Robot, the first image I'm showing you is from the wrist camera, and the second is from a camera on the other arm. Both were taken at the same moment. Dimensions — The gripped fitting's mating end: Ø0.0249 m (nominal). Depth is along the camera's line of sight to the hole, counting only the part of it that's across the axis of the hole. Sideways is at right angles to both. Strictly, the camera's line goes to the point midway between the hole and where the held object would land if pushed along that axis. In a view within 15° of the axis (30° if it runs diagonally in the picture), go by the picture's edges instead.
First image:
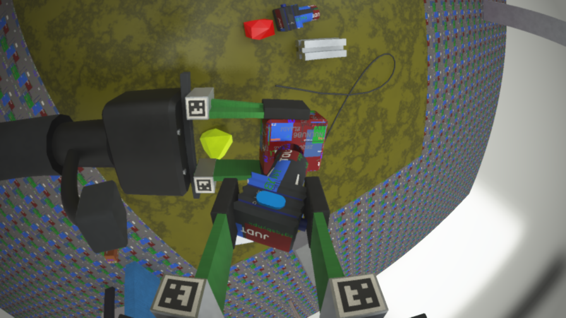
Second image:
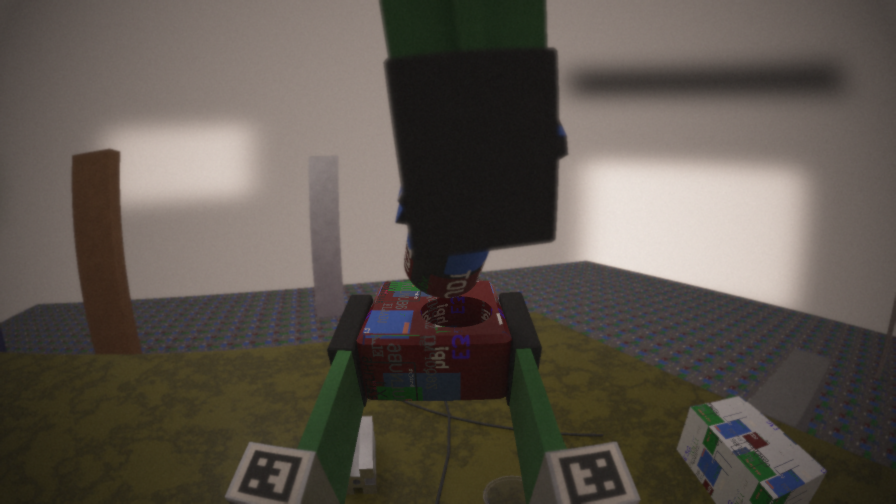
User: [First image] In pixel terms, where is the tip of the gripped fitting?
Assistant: x=292, y=163
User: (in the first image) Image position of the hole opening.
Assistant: x=288, y=157
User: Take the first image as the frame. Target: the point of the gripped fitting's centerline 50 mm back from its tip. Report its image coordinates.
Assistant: x=269, y=215
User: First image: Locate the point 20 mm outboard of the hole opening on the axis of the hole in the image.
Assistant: x=296, y=170
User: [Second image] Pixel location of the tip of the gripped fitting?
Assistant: x=441, y=268
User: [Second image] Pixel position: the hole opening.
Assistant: x=456, y=310
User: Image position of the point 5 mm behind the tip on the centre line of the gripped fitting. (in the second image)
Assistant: x=444, y=258
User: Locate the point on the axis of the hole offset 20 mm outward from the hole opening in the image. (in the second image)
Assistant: x=455, y=255
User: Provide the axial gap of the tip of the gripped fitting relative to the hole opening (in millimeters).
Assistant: 17 mm
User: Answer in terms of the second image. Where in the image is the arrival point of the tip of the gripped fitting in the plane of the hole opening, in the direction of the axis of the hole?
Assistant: x=442, y=313
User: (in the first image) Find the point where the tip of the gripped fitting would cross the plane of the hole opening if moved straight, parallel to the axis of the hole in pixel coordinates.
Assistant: x=286, y=152
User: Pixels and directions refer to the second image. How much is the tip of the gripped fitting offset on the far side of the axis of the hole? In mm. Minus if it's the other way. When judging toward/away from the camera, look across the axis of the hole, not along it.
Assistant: -3
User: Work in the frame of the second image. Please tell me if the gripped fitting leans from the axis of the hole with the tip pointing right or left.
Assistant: left
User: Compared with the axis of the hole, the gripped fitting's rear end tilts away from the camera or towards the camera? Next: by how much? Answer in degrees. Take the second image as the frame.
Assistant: towards, 32 deg
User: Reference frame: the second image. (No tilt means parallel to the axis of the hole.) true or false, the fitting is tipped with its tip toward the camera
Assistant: false
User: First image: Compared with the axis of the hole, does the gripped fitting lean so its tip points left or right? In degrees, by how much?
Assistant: right, 33 deg
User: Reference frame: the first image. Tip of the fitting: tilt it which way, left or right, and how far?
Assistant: 33° to the left
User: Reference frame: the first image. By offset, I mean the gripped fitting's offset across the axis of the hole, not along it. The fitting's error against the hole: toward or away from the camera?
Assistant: Toward
